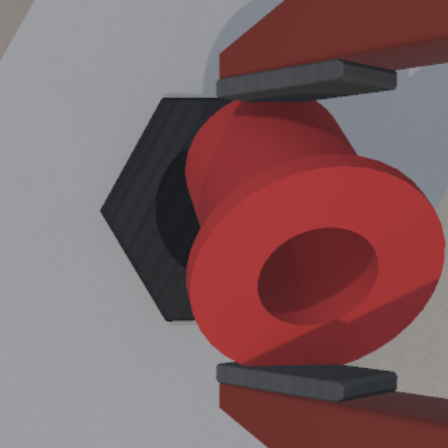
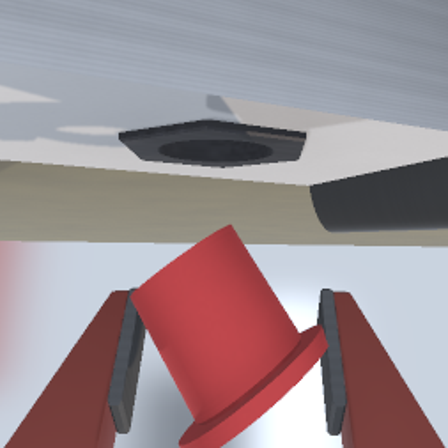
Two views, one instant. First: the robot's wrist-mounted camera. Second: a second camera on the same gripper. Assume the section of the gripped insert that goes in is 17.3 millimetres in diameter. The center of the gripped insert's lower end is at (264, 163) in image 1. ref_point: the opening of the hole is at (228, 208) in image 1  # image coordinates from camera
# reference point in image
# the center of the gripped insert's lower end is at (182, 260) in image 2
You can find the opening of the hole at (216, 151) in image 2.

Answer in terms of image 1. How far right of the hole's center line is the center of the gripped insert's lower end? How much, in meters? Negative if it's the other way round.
0.000

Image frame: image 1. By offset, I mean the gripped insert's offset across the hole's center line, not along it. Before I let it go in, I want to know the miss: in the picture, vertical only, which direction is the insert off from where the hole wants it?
Up

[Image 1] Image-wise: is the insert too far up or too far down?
Too far up

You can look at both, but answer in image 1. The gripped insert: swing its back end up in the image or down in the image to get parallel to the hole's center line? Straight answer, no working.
Up

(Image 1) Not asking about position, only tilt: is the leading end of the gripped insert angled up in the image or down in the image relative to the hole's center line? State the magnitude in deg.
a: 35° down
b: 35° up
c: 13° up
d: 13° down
b
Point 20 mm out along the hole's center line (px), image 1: (276, 204)
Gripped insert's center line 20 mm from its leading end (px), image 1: (317, 277)
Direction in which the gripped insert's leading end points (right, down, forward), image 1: [-0.12, -0.57, 0.81]
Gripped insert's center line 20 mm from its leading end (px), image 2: (260, 394)
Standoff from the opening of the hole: 0.016 m
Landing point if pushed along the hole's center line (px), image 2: (188, 151)
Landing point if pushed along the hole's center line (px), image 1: (228, 172)

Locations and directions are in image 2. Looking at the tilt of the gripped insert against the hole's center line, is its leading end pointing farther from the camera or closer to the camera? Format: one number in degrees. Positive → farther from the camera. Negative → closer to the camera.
4
